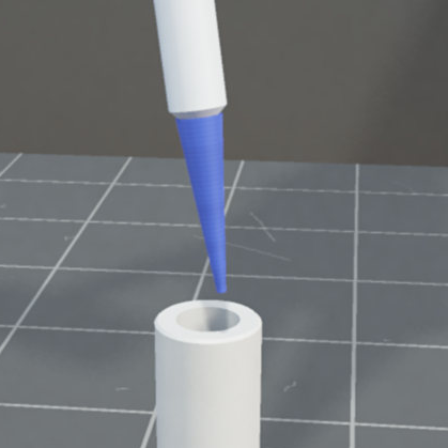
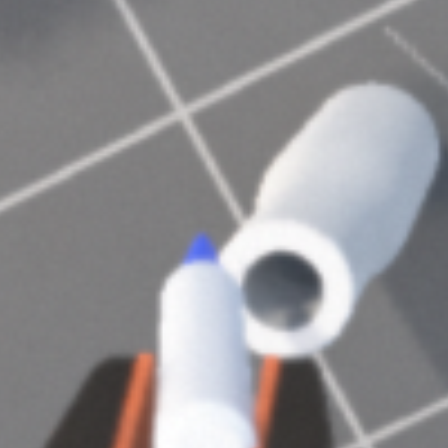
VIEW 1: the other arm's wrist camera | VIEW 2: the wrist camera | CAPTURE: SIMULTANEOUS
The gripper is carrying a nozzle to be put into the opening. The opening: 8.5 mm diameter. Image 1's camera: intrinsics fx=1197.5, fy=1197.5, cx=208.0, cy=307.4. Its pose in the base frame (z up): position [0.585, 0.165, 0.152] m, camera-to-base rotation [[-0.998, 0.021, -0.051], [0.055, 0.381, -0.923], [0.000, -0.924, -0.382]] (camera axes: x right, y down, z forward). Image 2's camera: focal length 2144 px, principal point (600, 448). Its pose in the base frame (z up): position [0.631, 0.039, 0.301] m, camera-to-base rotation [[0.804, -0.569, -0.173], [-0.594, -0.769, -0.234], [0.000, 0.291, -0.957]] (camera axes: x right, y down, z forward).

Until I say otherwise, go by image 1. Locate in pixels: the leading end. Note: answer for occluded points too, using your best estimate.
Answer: (221, 291)
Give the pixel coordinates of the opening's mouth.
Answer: (208, 319)
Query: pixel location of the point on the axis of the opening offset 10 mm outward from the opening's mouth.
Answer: (207, 247)
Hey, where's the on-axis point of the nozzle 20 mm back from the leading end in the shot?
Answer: (200, 128)
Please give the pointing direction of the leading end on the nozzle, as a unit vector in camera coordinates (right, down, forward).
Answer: [0.13, 0.96, 0.26]
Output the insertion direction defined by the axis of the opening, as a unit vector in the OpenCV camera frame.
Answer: [0.00, 0.92, 0.38]
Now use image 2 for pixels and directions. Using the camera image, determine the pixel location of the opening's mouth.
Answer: (283, 290)
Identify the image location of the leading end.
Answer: (202, 239)
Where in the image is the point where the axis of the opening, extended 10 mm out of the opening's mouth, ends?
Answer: (268, 314)
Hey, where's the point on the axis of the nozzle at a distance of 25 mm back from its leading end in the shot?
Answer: (204, 308)
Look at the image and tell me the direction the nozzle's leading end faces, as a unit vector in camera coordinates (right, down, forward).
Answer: [-0.18, -0.32, 0.93]
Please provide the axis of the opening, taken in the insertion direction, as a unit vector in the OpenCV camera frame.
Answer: [0.00, -0.29, 0.96]
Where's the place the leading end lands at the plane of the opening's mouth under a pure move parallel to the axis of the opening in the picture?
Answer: (216, 224)
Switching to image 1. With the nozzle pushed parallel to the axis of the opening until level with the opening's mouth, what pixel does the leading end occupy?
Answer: (221, 347)
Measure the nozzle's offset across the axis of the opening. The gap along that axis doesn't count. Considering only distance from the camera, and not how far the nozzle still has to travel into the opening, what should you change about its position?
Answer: Move it farther from the camera
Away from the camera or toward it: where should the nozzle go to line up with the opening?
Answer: Away from it
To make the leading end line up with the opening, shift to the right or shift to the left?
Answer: left
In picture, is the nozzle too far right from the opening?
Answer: Yes
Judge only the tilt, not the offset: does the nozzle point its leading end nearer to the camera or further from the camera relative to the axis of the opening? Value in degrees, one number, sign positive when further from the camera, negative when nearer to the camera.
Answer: -7
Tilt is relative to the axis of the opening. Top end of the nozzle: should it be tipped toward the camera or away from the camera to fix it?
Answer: toward
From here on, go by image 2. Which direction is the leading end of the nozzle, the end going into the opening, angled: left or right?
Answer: left
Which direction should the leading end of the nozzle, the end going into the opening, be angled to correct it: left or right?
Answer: right
